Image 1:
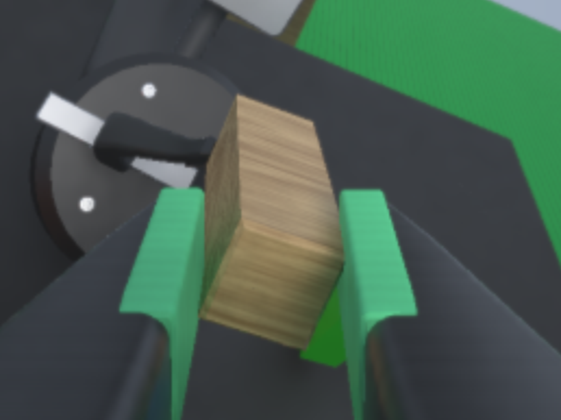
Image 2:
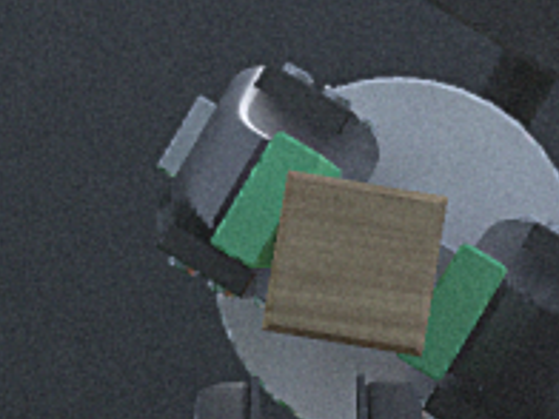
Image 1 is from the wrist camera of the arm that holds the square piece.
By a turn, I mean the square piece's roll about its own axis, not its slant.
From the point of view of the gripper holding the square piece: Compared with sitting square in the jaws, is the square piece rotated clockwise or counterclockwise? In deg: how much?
Clockwise, 22°
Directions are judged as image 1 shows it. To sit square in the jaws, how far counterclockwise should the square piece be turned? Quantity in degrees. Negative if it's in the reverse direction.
22
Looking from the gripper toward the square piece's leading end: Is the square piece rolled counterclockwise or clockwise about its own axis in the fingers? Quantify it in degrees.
Clockwise, 22°
